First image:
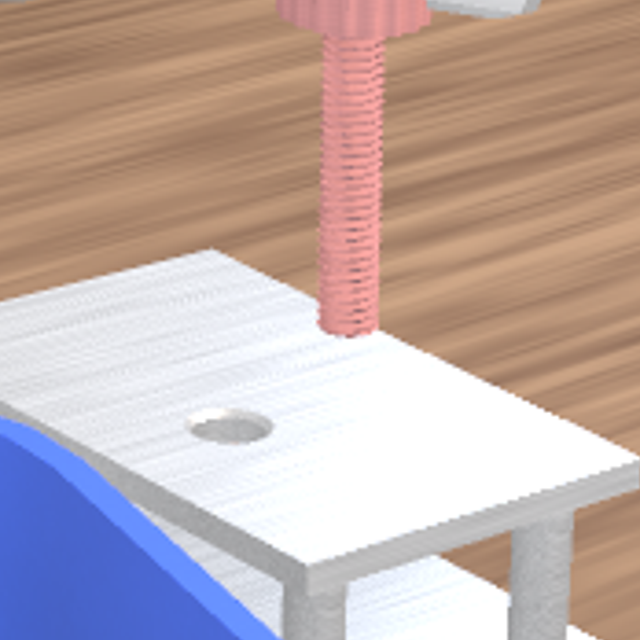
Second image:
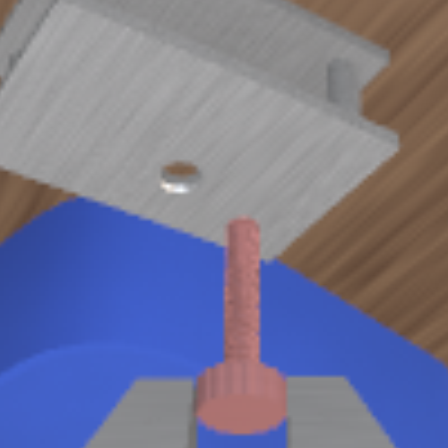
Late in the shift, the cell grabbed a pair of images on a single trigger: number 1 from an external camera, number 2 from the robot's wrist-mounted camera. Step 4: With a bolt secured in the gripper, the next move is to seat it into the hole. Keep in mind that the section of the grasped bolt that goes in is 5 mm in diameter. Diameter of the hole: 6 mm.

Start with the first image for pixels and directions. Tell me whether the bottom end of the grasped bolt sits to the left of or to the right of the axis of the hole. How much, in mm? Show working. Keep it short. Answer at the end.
Tip at x=347, y=326, hole at x=229, y=425
Gap along the axis ≈ 10.0 mm
Pushed straight in, it lands at x=344, y=441
Its miss has a component of 115.5 px to the right
Scale that way ≈ 12.49 px/mm
Offset = 115.5 / 12.49 = 9.2 mm
Answer: right, 9.2 mm

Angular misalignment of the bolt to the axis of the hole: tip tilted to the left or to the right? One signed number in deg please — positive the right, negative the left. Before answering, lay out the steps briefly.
Tip at x=347, y=326
20 mm back along its center line: x=352, y=88
If it were straight, that would be at x=354, y=88
The difference has a component of 1.5 px to the left
At about 13.0 px/mm, that's 1.5 / 13.0 = 0.1 mm
Its rear end leans asin(0.1 / 20) = 0° that way
Answer: 0

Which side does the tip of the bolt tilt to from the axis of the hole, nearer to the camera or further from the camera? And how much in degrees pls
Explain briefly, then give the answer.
If it were straight, the bolt would be seen about 68° from end-on
It's seen about 68° from end-on
Its rear end leans 68 - 68 = 0°
Answer: 0°

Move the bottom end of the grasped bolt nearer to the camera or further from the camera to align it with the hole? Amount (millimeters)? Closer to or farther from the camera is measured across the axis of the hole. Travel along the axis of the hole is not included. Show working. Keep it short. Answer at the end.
The first image: tip at x=347, y=326, hole at x=229, y=425
The second image: tip at x=242, y=226, hole at x=180, y=177
Let g be the gap along the axis, d the offset away from the first image's camera, and s the offset to the right in the first image
s ≈ 9.2 mm
In the first image it looks 8.3 mm out along the axis: 0.92 g + 0.4 d - 0.01 s = 8.3
In the second image it looks 6.8 mm out along the axis: 0.77 g - 0.59 d - 0.24 s = 6.8
Solving: g = 10.1 mm, d = -2.1 mm
Answer: further, 2.1 mm
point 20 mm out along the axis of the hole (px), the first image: x=232, y=193
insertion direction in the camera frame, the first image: [-0.12, 0.86, 0.49]
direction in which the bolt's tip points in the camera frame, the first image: [-0.11, 0.86, 0.49]
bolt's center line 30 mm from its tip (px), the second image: x=241, y=408
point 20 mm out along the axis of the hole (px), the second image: x=175, y=285
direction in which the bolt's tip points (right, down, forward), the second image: [0.00, -0.89, 0.46]
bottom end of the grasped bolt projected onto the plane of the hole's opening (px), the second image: x=242, y=174

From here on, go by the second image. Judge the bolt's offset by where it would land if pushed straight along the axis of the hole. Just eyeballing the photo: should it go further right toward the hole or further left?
It should go further left.

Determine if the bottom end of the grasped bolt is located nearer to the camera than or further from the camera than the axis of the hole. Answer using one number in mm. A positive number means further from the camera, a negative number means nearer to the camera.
-1.1

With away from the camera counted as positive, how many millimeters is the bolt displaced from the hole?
-1.1 mm
